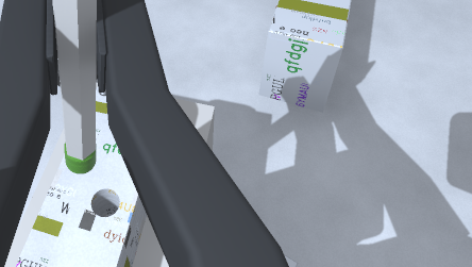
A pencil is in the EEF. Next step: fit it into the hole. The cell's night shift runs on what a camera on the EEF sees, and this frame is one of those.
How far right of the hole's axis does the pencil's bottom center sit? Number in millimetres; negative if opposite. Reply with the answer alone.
-3.9
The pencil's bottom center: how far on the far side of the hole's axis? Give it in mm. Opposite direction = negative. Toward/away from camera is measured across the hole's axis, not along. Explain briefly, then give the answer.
Bottom at (80, 160), hole at (105, 202)
Gap along the axis ≈ 27.5 mm
Pushed straight in, it lands at (92, 197)
Its miss has a component of 8.8 px away from the camera
Scale that way ≈ 2.58 px/mm
Offset = 8.8 / 2.58 = 3.4 mm
Answer: +3.4
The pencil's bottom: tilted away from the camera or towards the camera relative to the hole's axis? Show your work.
If it were straight, the pencil would be seen about 31° from end-on
It's seen about 25° from end-on
Its tail end leans 31 - 25 = 6° towards the camera, so its bottom points away from the camera
Answer: away
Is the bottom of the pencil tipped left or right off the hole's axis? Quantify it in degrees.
left, 7°
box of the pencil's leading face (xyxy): [68, 148, 93, 172]
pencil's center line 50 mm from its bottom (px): (77, 74)
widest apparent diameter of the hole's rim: 29 px
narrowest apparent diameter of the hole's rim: 28 px
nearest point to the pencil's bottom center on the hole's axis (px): (94, 165)
